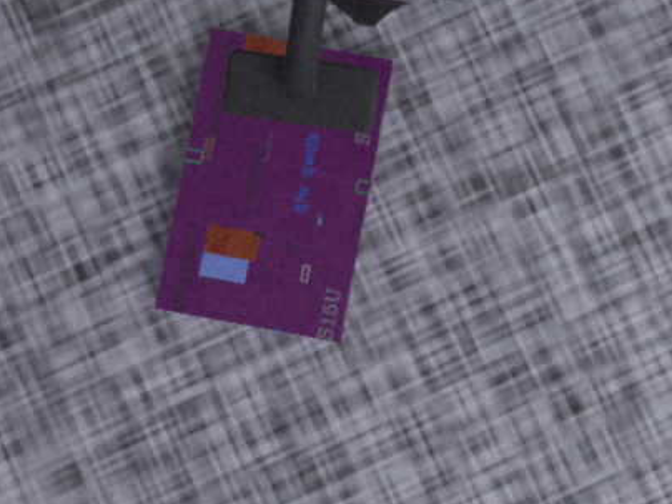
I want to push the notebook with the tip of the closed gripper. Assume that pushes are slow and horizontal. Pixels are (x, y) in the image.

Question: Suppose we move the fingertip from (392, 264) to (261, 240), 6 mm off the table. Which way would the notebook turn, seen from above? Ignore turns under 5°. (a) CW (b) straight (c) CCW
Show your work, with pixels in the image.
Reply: In the image, it goes mostly left.
The center of mass is at (275, 185).
The push's line passes below the center of mass.
Pushing left, below the center of mass, turns it clockwise.
Answer: a
